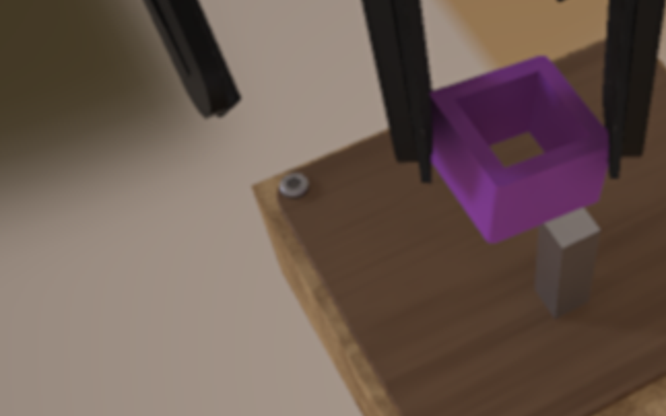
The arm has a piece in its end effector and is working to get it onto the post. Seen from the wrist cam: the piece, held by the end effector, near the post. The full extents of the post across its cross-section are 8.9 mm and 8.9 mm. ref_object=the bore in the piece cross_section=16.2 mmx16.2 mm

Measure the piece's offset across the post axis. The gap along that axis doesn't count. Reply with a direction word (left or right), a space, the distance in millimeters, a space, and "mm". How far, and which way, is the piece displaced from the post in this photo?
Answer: left 11.0 mm
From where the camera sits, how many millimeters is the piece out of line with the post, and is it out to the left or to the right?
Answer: 11.0 mm, to the left
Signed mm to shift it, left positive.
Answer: -11.0 mm
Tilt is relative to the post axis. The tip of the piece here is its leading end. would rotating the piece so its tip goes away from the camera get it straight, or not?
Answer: yes
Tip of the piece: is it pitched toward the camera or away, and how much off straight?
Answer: Toward, 4°
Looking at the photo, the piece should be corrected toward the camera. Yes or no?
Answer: No
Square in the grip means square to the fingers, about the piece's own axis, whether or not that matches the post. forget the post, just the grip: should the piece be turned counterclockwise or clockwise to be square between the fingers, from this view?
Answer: clockwise
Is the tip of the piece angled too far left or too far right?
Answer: Too far left
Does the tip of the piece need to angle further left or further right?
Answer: Further right
